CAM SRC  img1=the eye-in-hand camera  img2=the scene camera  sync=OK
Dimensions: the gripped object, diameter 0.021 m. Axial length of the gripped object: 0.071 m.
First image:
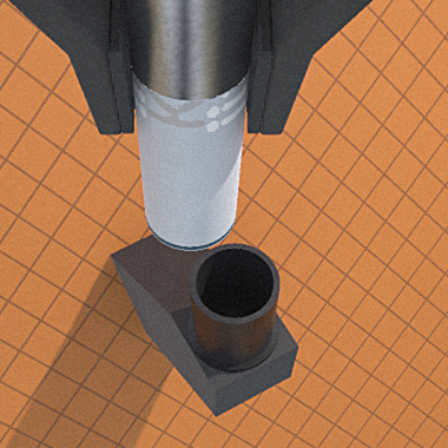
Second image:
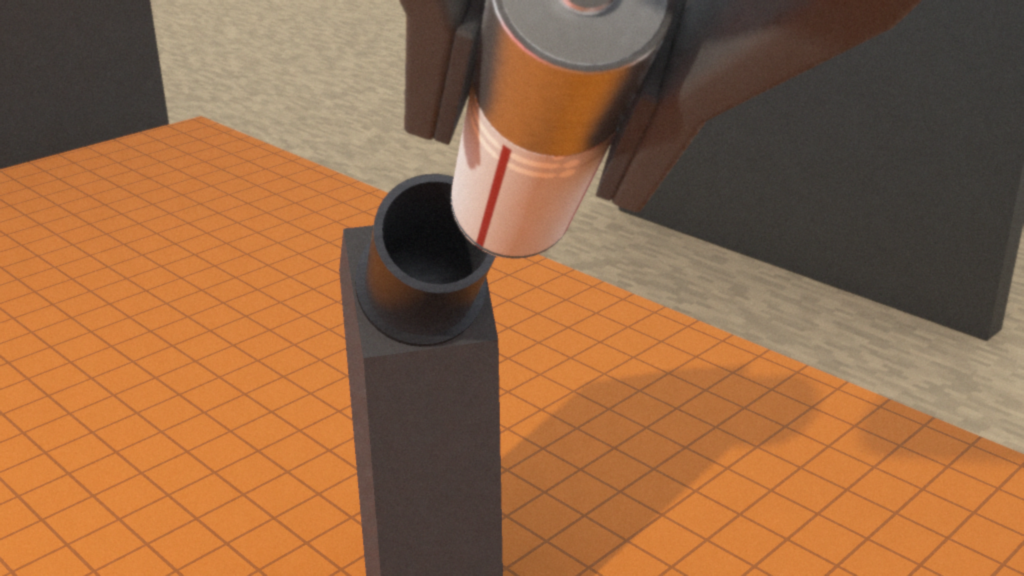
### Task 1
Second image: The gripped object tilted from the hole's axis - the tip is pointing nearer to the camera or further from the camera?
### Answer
Further
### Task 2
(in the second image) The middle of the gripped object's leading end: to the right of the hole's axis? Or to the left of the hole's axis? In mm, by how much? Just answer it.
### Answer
Right, 11 mm
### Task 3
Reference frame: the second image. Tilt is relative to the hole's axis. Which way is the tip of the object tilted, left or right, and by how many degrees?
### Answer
Right, 2 degrees
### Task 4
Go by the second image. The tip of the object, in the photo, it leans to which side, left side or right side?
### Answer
right
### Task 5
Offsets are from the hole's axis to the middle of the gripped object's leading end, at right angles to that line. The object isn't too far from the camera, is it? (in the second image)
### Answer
No, it isn't.
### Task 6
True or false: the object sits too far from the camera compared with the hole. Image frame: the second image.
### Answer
False
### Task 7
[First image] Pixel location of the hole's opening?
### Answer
(234, 282)
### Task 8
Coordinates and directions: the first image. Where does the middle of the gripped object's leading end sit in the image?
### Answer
(190, 213)
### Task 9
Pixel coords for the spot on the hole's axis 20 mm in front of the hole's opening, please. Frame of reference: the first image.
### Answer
(235, 245)
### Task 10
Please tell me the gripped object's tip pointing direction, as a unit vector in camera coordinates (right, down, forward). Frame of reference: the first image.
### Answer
[0.00, 0.46, 0.89]
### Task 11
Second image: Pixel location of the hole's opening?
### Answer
(437, 232)
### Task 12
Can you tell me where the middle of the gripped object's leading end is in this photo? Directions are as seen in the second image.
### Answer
(513, 200)
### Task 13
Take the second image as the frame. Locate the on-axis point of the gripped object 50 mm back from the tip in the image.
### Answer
(557, 67)
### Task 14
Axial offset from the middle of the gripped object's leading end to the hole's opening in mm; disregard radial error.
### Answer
31 mm
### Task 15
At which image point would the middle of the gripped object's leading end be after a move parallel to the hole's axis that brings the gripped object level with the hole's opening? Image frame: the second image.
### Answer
(485, 260)
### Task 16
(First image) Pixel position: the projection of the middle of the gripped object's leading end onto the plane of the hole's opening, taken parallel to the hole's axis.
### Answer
(195, 276)
